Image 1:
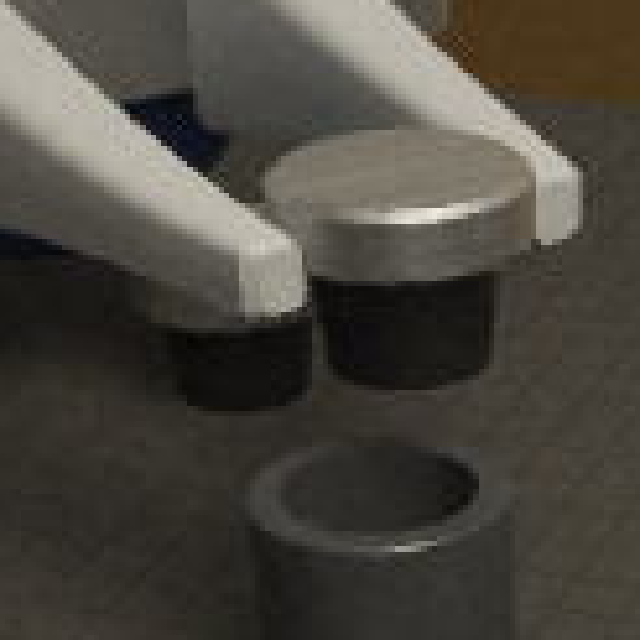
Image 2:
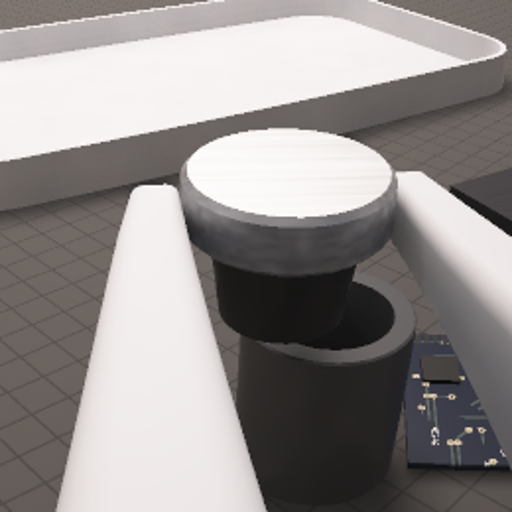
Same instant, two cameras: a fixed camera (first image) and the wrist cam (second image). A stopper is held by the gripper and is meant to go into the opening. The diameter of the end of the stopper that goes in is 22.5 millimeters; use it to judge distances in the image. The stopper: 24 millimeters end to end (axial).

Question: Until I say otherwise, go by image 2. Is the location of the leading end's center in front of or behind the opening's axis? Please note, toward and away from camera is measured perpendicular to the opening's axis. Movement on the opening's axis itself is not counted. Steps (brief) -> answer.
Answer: Image 2: leading end at (281, 307), opening at (329, 311)
Image 1: leading end at (410, 358), opening at (379, 489)
Let g be the gap along the axis, d the offset away from image 2's camera, and s the offset to the right in image 2
s ≈ -8.1 mm
In image 2 it looks 0.1 mm out along the axis: 0.84 g + 0.54 d + 0.02 s = 0.1
In image 1 it looks 15.3 mm out along the axis: 0.9 g - 0.43 d - 0.1 s = 15.3
Solving: g = 9.4 mm, d = -14.1 mm
So: in front
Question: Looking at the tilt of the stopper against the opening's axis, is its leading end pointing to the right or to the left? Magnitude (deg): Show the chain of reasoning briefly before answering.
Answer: Leading end at (281, 307)
20 mm back along its center line: (288, 192)
If it were straight, that would be at (288, 191)
The difference has a component of 0.2 px to the left
At about 6.85 px/mm, that's 0.2 / 6.85 = 0.0 mm
Its top leans asin(0.0 / 20) = 0° that way
So: 0°
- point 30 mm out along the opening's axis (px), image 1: (364, 247)
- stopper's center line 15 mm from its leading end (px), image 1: (403, 240)
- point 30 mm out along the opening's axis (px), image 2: (343, 152)
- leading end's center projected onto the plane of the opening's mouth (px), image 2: (277, 355)
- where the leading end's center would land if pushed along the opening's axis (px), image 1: (414, 430)
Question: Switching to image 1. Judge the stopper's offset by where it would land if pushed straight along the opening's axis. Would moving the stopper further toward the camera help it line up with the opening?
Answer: Yes
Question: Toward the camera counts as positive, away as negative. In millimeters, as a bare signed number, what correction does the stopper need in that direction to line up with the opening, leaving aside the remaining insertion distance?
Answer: 15.7
